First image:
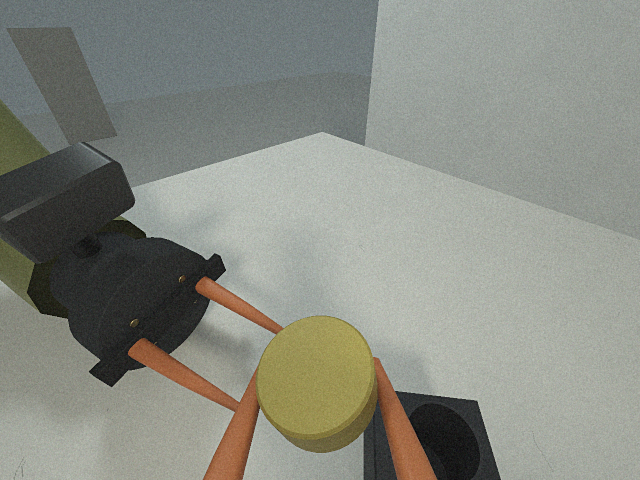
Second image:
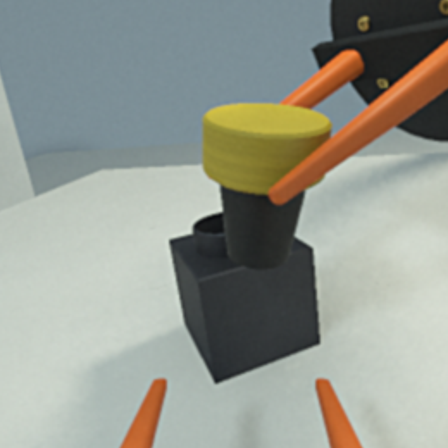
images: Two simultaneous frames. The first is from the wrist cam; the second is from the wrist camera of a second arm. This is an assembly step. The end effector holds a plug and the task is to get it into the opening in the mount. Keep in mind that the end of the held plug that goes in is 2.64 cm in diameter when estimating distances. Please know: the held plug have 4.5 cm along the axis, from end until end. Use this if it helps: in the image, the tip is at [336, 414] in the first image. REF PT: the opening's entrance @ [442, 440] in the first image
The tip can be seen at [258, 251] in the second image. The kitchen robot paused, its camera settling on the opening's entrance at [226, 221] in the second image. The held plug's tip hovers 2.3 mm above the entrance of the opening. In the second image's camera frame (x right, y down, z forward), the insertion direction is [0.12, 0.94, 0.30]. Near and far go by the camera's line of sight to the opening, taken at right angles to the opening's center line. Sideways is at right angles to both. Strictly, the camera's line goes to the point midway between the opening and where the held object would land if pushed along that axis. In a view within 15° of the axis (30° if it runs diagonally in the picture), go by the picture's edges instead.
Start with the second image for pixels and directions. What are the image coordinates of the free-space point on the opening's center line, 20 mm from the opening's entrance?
[219, 176]
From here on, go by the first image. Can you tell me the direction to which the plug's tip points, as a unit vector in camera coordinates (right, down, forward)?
[0.20, 0.73, 0.66]
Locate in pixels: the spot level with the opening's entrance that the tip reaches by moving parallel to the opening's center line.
[336, 417]
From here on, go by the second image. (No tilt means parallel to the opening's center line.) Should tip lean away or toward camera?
toward
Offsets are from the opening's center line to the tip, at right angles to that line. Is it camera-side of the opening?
Yes.
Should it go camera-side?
No.
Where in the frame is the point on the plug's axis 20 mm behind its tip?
[262, 197]
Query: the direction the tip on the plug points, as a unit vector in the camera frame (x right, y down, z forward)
[-0.04, 0.90, 0.44]
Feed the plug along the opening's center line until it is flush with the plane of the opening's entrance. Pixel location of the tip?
[259, 258]
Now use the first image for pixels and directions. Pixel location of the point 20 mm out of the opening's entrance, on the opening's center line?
[457, 419]
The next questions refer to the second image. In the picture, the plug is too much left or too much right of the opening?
Too much right
